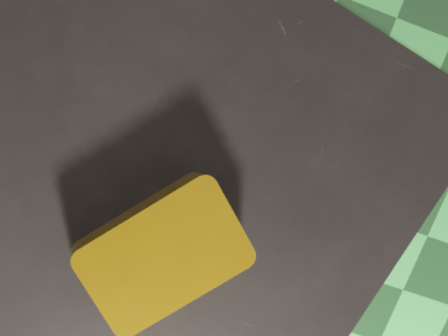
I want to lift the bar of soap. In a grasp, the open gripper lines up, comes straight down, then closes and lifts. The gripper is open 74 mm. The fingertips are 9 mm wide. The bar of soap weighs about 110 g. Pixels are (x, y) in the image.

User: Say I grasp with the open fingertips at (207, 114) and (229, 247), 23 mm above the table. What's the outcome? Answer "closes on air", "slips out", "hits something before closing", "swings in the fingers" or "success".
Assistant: hits something before closing
